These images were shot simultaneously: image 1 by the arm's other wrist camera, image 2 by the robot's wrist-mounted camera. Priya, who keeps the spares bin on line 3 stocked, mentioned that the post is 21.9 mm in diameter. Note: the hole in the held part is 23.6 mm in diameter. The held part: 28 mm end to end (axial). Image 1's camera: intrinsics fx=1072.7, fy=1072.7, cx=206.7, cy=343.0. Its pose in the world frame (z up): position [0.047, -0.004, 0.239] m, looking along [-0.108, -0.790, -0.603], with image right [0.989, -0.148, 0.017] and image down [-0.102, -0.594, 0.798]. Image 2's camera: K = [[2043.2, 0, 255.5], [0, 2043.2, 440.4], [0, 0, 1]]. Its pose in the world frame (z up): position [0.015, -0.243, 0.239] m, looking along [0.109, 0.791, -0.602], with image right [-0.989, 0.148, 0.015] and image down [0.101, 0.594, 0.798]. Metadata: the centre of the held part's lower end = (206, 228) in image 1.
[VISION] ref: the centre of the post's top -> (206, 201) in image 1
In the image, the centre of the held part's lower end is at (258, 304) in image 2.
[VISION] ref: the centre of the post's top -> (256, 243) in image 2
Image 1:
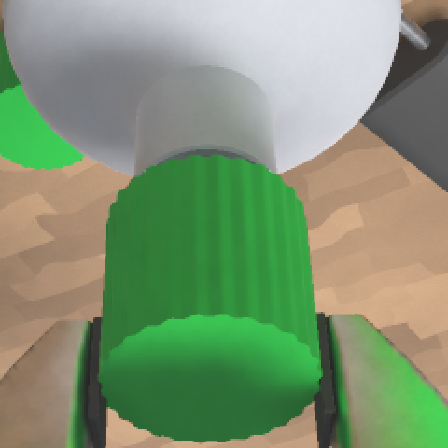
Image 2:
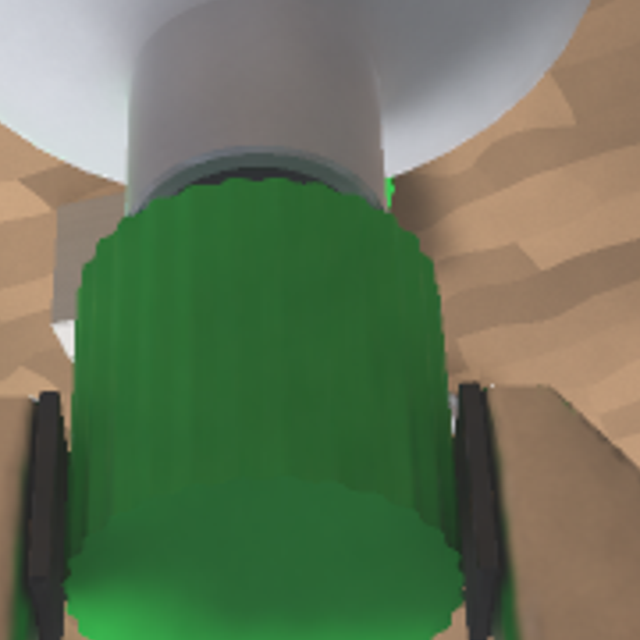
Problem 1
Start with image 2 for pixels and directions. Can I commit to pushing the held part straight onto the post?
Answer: Yes. It's lined up and straight, so slide it straight on.
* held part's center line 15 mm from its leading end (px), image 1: (208, 307)
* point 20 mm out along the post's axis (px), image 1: (208, 304)
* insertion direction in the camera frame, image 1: [-0.02, -0.80, 0.60]
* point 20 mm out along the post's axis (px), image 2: (260, 437)
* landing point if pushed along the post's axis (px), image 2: (257, 248)
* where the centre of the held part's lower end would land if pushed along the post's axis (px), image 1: (206, 198)
